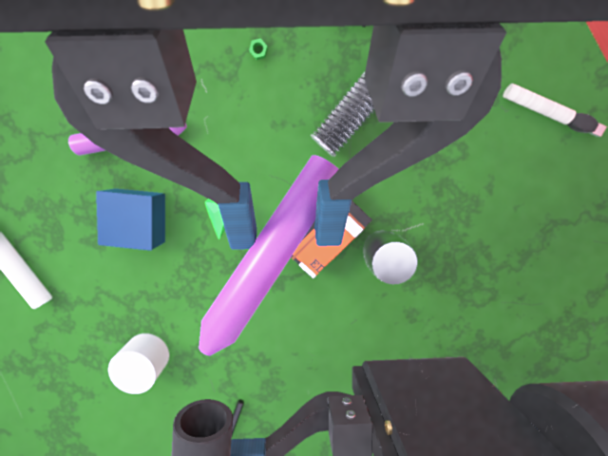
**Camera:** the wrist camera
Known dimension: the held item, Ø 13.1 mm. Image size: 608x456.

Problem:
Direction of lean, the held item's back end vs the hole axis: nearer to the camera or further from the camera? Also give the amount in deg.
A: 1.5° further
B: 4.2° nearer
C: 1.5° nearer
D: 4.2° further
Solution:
D

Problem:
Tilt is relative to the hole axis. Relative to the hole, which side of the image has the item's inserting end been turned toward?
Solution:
Left

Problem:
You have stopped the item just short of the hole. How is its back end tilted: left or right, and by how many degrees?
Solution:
Right, 29.6°

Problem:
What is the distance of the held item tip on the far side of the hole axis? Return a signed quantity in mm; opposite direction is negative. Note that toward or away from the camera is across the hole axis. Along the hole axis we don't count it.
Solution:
1.3

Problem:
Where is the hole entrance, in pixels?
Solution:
(203,418)

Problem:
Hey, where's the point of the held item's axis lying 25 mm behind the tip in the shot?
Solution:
(247,287)

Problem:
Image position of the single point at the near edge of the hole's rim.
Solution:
(202,437)

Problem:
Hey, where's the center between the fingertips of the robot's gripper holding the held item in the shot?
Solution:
(286,236)

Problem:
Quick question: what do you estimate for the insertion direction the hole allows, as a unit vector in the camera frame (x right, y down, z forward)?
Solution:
[-0.10, 0.98, 0.16]

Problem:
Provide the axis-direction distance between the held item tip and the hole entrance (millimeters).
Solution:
24.4 mm

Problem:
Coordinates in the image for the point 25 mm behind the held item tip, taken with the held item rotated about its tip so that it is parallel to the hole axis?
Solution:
(210,278)

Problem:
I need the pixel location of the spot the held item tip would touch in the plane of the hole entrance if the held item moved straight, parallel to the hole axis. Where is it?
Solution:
(201,416)
